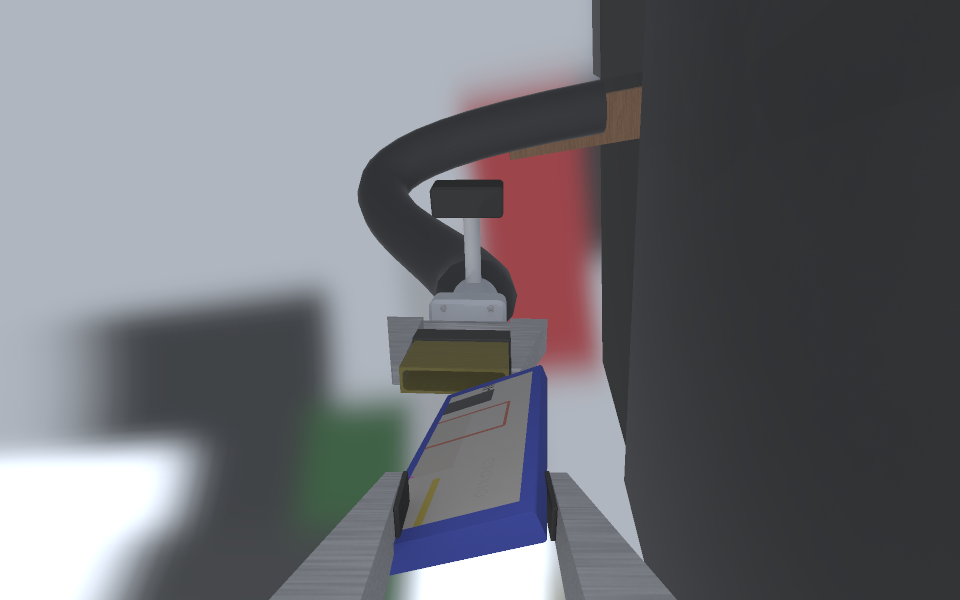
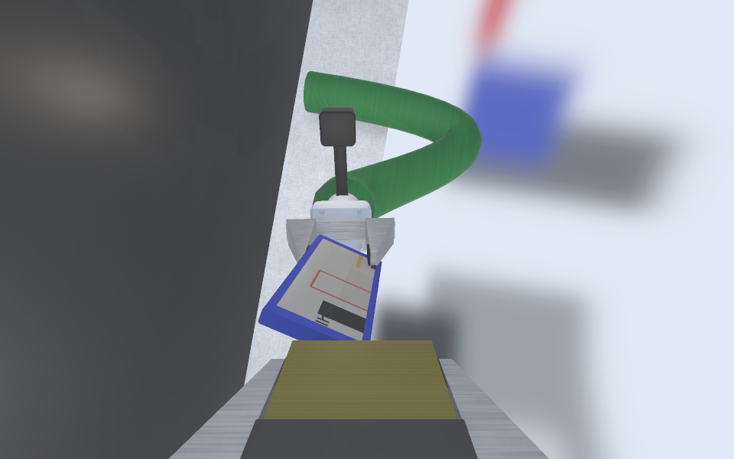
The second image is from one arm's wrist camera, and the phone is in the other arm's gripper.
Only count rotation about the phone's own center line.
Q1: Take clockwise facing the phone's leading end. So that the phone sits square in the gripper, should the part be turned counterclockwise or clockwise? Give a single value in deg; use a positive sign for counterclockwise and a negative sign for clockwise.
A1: 23.1

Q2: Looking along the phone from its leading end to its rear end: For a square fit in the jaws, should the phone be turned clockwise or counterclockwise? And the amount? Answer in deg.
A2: Counterclockwise, 23.1 degrees
